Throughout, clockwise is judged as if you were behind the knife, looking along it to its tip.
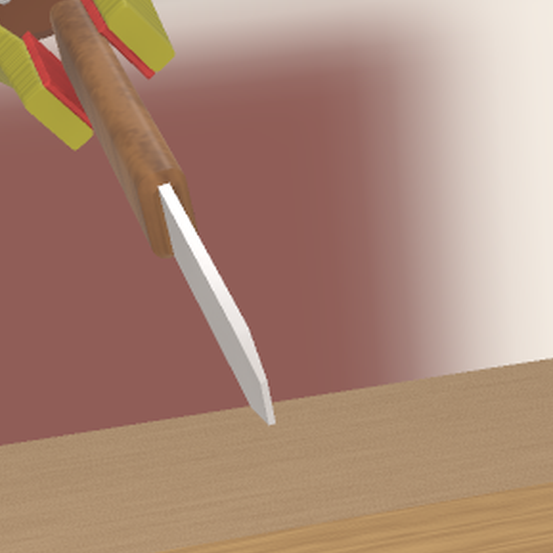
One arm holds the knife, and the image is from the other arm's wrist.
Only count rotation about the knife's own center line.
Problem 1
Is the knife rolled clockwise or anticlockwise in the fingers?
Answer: anticlockwise
